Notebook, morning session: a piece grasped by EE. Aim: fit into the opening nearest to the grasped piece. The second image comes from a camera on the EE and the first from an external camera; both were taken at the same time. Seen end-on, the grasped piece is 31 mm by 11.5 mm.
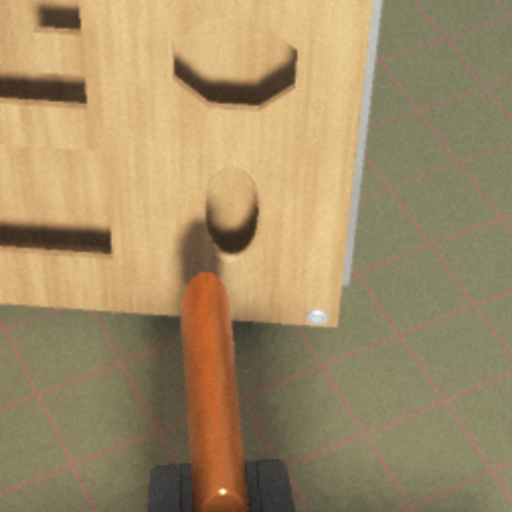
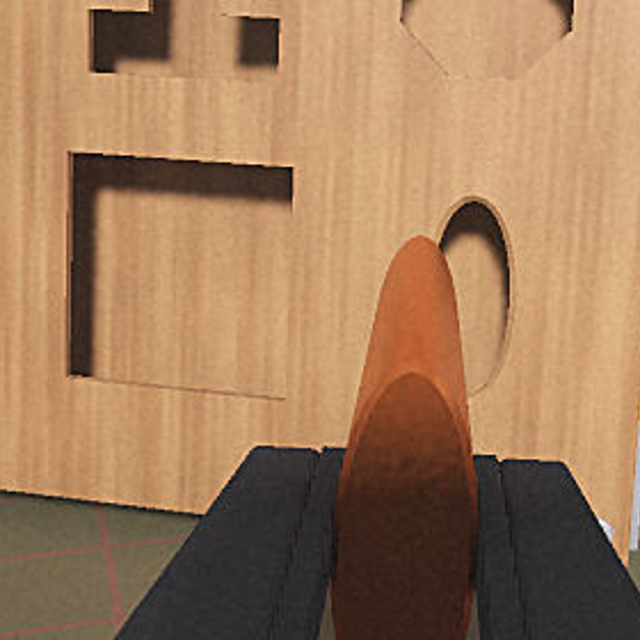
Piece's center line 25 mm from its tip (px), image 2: (411, 413)
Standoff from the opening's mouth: 0.0298 m
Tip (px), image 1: (205, 312)
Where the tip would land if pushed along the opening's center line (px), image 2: (445, 300)
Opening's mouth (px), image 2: (468, 301)
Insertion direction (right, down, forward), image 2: [0.15, -0.11, 0.98]
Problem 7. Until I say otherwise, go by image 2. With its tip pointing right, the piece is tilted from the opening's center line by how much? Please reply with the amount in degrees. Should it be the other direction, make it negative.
-9
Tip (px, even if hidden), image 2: (415, 349)
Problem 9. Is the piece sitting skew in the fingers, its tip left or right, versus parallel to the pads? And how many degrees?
0°
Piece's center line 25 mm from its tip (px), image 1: (212, 401)
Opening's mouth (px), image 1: (231, 216)
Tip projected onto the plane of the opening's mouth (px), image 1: (216, 215)
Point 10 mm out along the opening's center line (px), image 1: (228, 247)
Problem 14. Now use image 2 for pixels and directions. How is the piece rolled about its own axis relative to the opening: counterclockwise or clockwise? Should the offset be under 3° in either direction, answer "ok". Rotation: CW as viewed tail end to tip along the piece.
ok
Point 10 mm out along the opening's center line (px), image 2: (461, 316)
